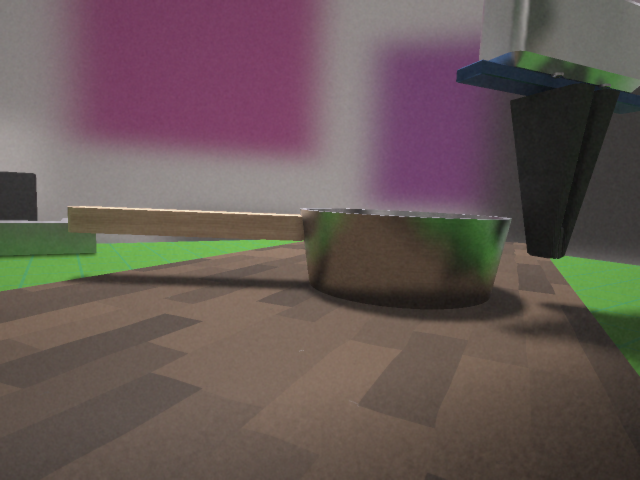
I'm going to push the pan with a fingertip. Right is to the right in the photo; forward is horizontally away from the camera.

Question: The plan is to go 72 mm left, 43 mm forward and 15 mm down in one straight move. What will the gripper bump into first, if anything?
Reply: The pan
